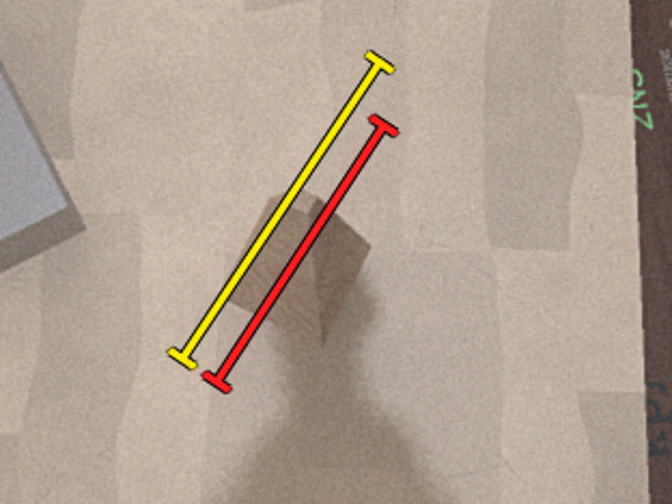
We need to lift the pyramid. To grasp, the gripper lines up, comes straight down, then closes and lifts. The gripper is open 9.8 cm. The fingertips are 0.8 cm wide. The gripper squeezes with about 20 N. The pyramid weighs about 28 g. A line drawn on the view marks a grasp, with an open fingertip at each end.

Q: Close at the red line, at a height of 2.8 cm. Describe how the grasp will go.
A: It's held firmly, and lifts cleanly.
